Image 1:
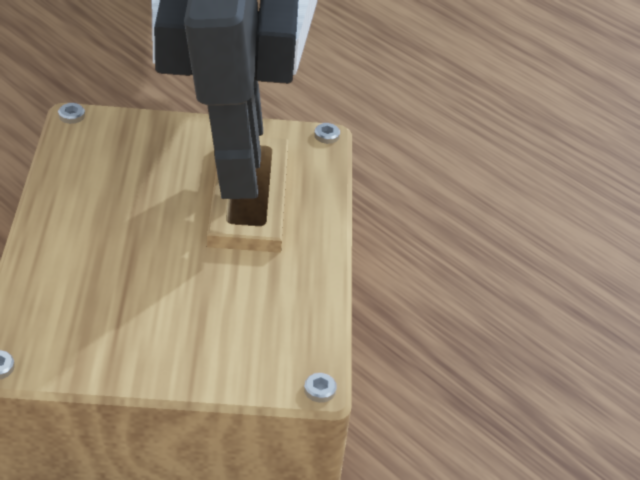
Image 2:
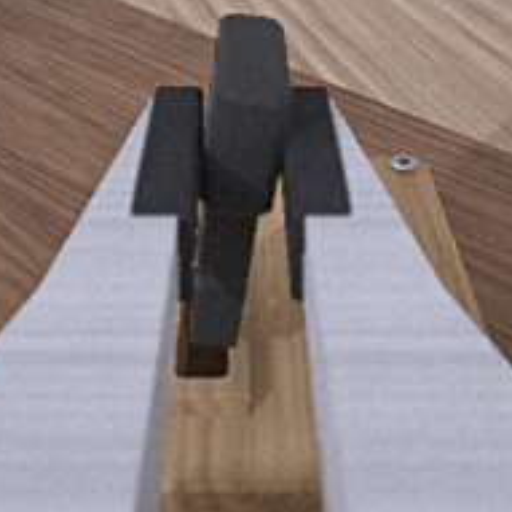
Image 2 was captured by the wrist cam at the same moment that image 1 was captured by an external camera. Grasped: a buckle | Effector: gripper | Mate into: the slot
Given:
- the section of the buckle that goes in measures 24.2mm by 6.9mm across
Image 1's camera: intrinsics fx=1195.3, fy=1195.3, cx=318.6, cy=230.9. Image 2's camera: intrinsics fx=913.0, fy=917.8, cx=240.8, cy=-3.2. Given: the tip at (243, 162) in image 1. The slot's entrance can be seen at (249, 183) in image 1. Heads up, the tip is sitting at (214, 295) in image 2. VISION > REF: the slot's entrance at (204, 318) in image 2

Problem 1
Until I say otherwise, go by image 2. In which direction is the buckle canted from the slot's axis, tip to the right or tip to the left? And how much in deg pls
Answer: left, 8°

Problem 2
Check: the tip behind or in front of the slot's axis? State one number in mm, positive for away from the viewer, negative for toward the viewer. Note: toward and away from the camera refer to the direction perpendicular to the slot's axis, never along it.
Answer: -0.6

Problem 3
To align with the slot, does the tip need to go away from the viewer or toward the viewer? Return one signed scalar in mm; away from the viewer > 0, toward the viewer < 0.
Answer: 0.6

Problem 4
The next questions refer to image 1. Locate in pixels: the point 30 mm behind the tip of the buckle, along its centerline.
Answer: (225, 32)

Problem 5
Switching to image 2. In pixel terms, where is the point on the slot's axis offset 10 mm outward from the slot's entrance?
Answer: (203, 264)

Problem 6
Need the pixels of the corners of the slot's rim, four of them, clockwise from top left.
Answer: (184, 266), (230, 266), (228, 378), (173, 378)

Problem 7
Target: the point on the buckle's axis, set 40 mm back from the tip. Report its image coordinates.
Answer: (252, 57)

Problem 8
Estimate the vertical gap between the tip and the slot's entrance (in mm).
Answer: 4.7 mm

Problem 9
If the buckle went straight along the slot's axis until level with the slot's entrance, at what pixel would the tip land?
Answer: (214, 320)

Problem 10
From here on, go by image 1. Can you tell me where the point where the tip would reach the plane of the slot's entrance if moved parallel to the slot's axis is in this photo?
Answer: (242, 181)
